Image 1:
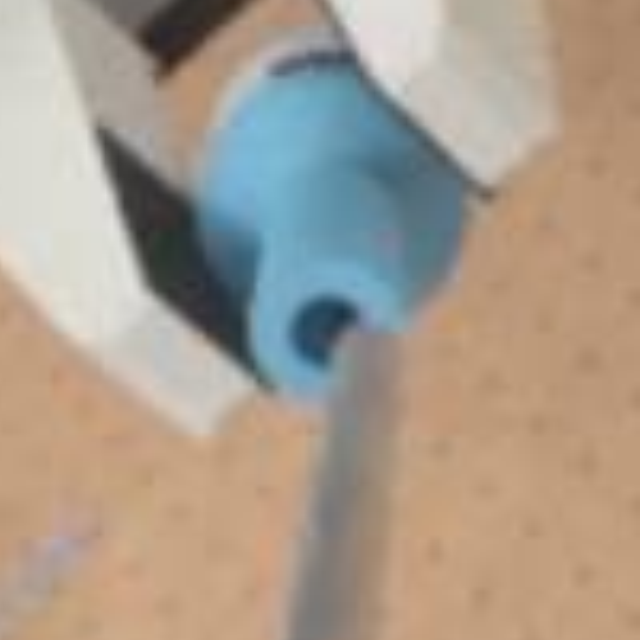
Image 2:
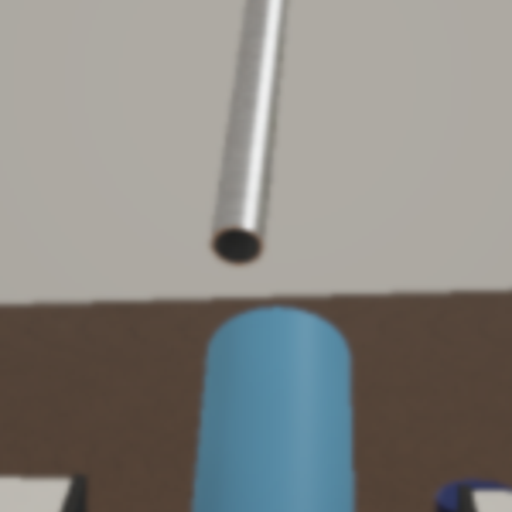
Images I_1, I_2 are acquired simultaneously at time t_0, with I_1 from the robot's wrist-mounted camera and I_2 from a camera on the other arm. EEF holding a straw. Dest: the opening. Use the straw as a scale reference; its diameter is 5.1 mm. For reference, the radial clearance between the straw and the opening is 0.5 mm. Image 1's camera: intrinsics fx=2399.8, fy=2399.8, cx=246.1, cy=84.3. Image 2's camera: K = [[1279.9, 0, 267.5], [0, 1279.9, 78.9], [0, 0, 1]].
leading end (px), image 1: [369, 356]
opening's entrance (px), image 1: [327, 332]
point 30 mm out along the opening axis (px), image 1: [321, 470]
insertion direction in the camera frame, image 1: [0.05, -0.20, 0.98]
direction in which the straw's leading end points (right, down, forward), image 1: [0.09, -0.20, 0.98]
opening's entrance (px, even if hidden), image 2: [278, 359]
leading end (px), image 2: [237, 246]
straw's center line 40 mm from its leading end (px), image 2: [265, 14]
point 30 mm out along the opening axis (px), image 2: [285, 145]
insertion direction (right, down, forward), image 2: [-0.03, 0.56, -0.83]
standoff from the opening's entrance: 14 mm
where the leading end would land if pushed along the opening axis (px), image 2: [228, 359]
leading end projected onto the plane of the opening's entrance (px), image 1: [369, 298]
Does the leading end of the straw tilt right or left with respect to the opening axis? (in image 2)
left
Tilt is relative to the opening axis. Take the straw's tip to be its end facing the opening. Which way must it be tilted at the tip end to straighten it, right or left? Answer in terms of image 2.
right
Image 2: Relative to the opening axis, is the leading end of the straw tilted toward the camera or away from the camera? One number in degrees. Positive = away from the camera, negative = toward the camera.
2
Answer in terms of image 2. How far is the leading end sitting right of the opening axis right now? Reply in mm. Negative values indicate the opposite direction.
-4
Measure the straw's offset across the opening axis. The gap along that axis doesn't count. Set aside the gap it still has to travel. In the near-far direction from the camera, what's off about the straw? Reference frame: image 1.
It's too near the camera.
